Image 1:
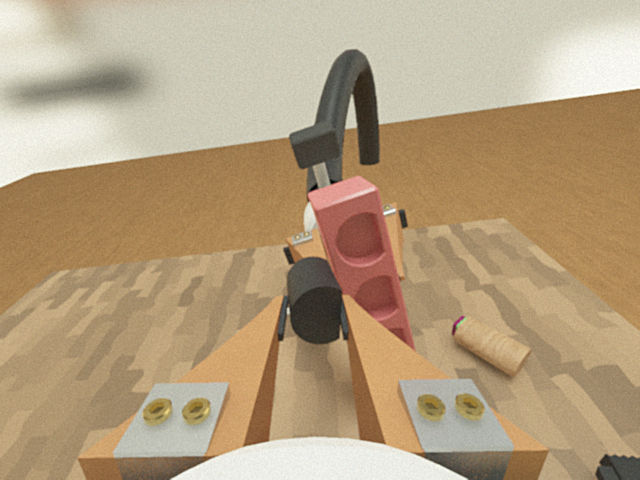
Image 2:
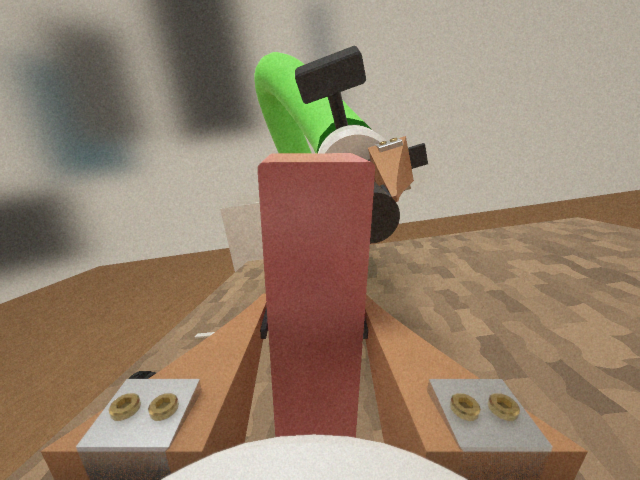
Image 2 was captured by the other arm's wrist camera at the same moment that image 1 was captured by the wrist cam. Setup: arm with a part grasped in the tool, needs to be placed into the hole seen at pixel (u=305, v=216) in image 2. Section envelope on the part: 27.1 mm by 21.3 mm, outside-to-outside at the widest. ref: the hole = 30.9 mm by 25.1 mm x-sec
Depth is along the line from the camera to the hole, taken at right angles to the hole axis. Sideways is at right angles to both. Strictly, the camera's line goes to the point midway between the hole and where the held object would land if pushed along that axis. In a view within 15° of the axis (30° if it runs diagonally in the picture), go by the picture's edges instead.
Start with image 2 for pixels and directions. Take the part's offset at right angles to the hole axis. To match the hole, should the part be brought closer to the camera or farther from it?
Closer

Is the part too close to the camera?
No.

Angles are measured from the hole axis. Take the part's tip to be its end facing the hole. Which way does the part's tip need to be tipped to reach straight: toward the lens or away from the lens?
Toward the lens, by 5°.

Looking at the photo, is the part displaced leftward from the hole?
No

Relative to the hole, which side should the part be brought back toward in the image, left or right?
Left

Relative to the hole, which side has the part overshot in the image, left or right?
Right
